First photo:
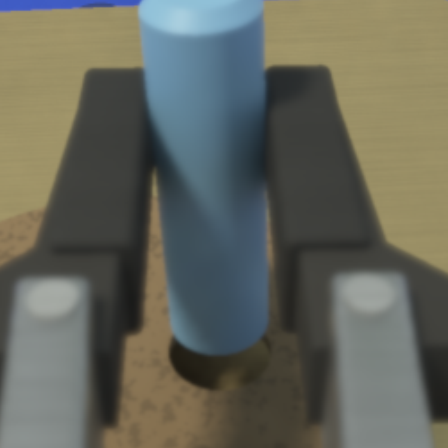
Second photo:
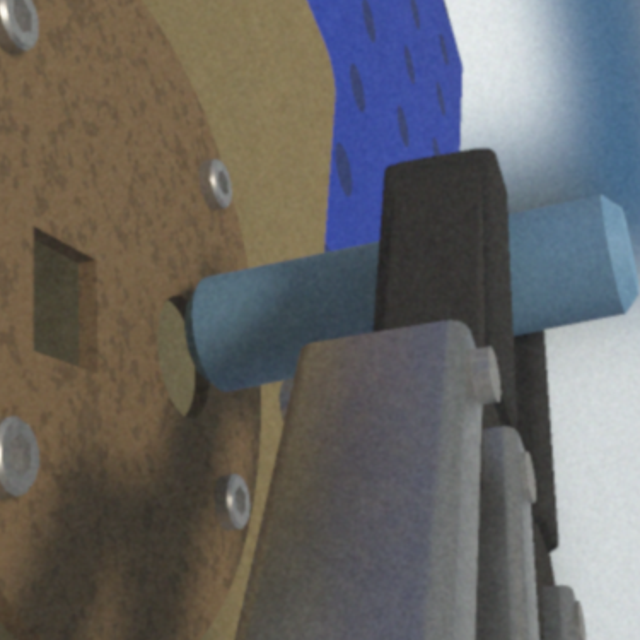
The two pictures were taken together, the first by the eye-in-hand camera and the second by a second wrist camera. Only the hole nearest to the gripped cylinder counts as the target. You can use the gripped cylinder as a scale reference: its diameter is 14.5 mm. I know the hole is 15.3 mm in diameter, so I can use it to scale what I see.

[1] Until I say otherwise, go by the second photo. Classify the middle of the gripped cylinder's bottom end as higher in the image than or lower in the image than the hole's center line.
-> higher
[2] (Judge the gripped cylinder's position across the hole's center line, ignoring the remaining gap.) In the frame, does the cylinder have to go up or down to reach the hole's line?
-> It has to go down in the frame.
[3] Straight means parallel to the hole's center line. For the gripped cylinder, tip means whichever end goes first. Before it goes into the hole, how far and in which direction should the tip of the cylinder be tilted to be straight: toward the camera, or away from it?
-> 1.5° toward the camera
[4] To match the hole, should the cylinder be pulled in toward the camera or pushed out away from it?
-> Pulled in
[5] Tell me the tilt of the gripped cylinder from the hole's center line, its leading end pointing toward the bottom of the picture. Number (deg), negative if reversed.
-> 1.4
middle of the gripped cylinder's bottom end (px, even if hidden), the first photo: (219,327)
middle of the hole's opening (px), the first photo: (219,350)
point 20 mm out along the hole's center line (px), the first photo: (219,247)
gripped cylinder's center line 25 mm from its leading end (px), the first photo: (212,194)
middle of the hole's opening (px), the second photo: (185,356)
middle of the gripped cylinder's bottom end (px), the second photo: (203,337)
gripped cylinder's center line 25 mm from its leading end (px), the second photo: (394,298)
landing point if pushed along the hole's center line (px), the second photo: (188,339)
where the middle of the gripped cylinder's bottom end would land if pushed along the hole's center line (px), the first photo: (219,336)
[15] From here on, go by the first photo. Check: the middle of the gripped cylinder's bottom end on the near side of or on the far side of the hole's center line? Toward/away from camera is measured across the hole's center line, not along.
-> far side
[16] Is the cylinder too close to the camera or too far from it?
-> Too far
